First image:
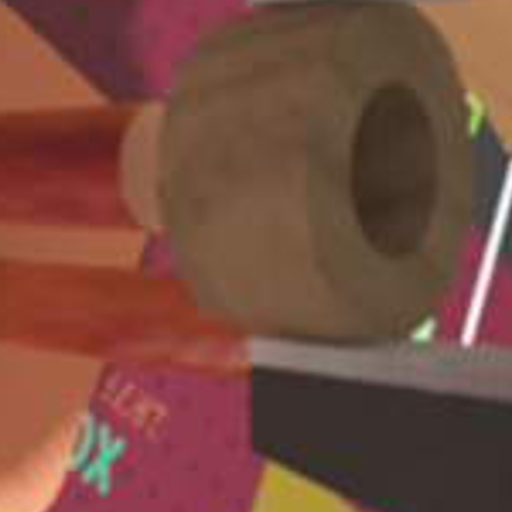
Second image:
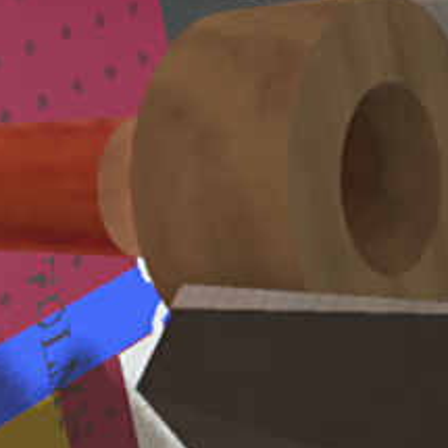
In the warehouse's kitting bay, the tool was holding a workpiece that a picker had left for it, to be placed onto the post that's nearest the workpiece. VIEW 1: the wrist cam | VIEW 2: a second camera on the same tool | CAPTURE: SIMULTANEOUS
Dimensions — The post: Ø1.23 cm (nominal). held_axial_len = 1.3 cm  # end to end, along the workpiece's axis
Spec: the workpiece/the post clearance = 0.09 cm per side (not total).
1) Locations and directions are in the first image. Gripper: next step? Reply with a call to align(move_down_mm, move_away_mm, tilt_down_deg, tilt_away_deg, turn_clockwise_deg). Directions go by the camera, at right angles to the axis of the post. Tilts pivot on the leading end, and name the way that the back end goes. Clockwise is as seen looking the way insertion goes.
align(-0.3, -0.3, 0, 0, 0)
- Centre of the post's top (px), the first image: (161, 167)
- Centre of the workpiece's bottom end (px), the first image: (249, 170)
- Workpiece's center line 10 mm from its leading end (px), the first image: (363, 170)
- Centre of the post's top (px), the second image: (143, 186)
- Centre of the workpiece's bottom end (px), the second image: (235, 181)
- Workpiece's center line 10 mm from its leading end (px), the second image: (358, 179)
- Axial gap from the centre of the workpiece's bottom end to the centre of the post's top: 8.7 mm
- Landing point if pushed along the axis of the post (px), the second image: (143, 181)
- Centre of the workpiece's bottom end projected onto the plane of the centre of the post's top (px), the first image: (163, 170)
